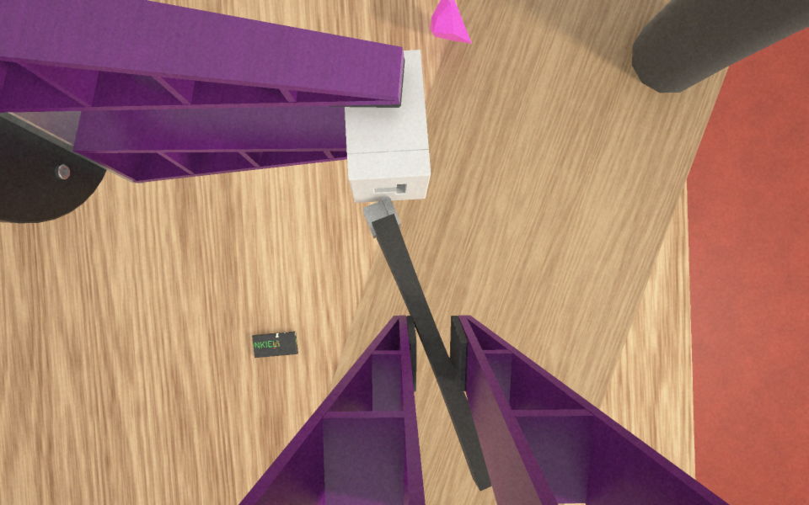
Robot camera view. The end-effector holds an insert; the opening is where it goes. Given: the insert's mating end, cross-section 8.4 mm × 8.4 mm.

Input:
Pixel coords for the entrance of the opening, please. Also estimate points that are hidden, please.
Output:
(390, 190)
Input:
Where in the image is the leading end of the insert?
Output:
(375, 204)
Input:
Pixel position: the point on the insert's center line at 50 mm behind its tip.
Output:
(442, 369)
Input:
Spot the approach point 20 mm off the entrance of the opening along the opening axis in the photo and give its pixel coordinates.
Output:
(394, 262)
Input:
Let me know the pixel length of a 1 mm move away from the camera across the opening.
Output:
1.1
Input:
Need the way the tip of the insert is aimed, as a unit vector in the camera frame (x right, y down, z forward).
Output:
[-0.37, -0.91, 0.15]
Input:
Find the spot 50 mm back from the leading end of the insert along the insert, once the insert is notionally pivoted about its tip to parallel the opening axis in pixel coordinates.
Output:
(386, 382)
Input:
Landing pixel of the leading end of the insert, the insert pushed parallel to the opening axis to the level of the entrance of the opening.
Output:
(375, 200)
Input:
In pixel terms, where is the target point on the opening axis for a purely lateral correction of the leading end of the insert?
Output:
(390, 194)
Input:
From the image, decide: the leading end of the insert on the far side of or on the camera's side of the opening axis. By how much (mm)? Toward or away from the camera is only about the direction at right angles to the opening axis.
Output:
far side, 8.4 mm
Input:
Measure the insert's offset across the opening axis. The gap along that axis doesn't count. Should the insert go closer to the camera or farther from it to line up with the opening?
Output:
Closer
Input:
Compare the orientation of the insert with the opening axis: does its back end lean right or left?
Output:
right
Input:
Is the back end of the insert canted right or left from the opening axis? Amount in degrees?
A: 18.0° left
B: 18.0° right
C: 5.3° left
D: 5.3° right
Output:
B
